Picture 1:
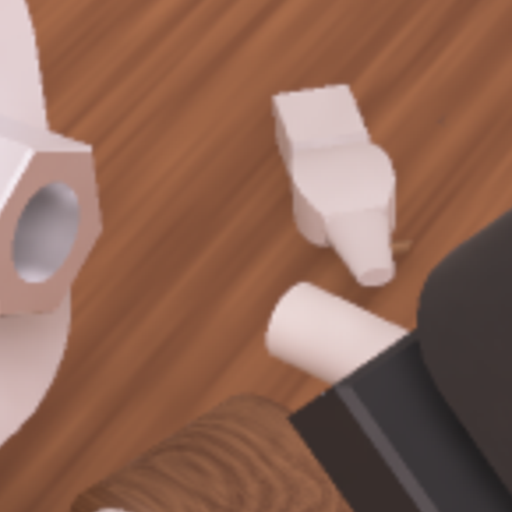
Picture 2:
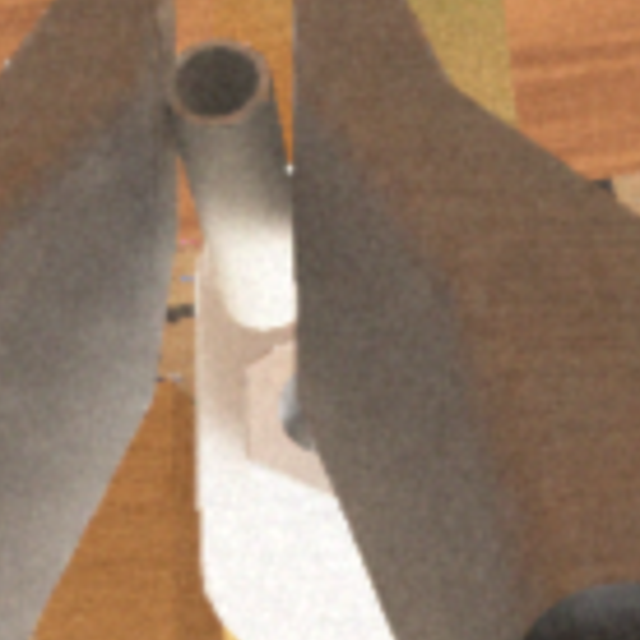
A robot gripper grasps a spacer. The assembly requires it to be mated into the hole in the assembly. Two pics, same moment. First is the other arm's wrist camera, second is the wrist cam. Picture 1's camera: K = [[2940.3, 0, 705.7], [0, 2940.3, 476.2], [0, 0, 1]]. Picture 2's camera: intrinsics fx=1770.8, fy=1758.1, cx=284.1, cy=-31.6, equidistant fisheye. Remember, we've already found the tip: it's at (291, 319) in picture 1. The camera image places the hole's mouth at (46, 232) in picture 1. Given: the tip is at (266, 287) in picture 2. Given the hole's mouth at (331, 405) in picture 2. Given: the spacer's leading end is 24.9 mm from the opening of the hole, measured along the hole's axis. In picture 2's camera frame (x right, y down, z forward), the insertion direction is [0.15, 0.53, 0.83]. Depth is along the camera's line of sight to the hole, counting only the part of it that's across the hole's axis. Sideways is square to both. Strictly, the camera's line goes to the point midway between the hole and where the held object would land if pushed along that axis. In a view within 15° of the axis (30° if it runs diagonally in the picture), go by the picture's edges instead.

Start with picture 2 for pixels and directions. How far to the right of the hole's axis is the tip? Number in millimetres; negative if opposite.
-1.3
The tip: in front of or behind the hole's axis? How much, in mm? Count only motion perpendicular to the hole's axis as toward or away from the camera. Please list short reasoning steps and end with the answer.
Picture 2: tip at (266, 287), hole at (331, 405)
Picture 1: tip at (291, 319), hole at (46, 232)
Let g be the gap along the axis, d the offset away from picture 2's camera, and s the offset to the right in picture 2
s ≈ -1.3 mm
In picture 2 it looks 10.3 mm out along the axis: 0.34 g + 0.94 d + 0.01 s = 10.3
In picture 1 it looks 22.1 mm out along the axis: 0.83 g + 0.49 d - 0.26 s = 22.1
Solving: g = 25.1 mm, d = 1.9 mm
Final answer: behind, 1.9 mm
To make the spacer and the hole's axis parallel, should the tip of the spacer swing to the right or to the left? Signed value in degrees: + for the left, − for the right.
-4
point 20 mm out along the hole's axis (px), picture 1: (230, 299)
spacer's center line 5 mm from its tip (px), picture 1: (337, 342)
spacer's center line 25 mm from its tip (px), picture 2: (222, 109)
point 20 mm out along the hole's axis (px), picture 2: (300, 326)
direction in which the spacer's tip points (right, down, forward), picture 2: [0.10, 0.61, 0.78]
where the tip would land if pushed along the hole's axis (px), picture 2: (309, 391)
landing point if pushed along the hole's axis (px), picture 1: (61, 235)
